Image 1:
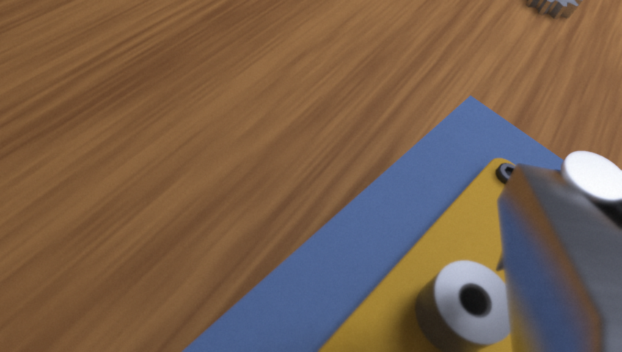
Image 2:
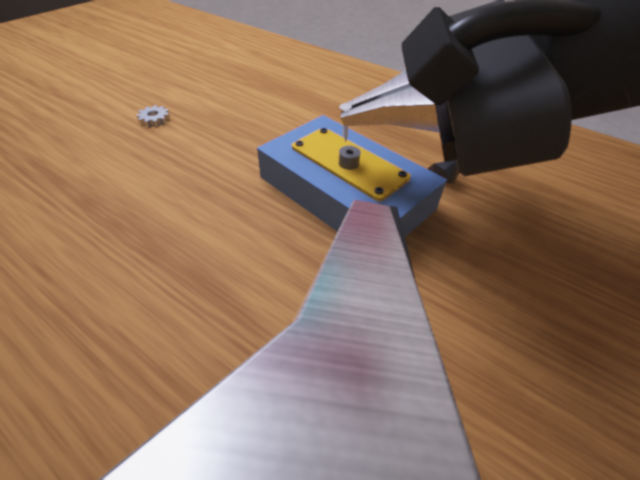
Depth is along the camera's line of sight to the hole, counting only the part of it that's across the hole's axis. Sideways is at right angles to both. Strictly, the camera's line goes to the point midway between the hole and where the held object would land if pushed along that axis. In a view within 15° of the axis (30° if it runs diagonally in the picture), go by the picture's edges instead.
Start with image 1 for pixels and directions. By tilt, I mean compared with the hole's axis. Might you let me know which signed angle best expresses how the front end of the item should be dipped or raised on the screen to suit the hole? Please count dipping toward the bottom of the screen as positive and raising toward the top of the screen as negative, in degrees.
-5°

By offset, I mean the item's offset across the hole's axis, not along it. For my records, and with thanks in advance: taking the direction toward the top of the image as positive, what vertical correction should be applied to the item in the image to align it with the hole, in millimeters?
-2.0 mm

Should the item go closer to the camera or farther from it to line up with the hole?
Closer
